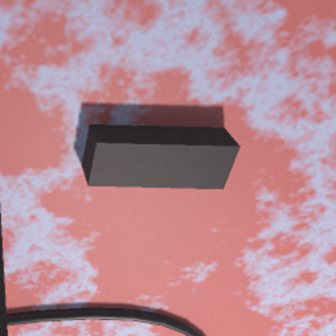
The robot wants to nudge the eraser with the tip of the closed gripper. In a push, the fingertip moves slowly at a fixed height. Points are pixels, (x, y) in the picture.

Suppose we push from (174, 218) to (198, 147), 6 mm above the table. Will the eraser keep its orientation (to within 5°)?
No.
